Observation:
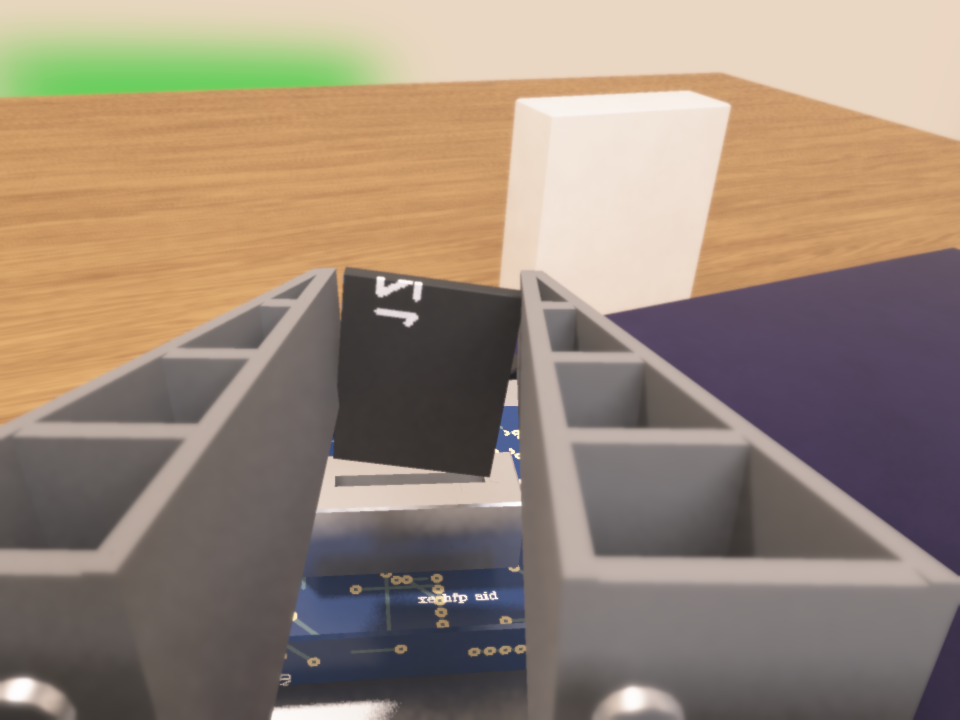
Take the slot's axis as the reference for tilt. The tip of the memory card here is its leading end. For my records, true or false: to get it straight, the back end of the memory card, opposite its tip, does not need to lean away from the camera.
False
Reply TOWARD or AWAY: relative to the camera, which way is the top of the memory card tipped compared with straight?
TOWARD
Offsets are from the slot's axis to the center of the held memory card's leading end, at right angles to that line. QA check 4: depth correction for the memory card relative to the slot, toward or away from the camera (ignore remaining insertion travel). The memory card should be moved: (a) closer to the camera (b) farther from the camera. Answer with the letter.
b
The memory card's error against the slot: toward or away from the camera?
Toward
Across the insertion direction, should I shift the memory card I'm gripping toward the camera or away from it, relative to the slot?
I should shift it away from the camera.
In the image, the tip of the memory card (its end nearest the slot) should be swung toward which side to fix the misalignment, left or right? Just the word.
right
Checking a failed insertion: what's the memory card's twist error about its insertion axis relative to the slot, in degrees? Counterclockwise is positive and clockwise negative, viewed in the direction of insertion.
-9°
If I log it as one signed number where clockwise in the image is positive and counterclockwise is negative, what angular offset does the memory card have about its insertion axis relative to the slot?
9°
